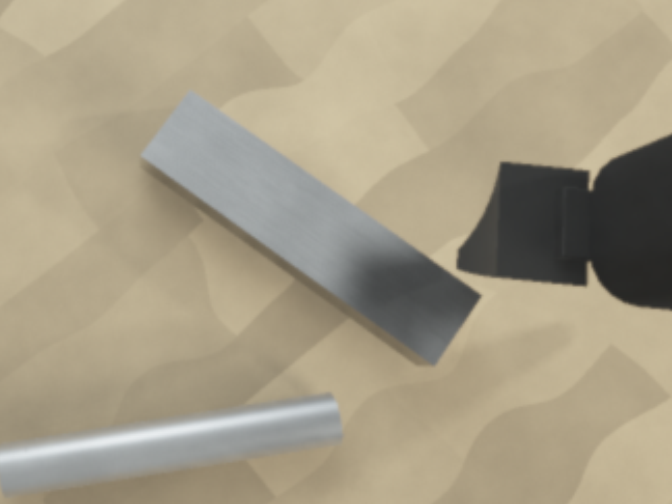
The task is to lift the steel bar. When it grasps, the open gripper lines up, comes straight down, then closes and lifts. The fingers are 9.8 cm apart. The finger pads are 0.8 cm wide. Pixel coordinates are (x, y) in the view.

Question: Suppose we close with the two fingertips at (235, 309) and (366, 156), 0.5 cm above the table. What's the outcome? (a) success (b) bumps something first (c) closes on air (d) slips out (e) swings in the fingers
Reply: a
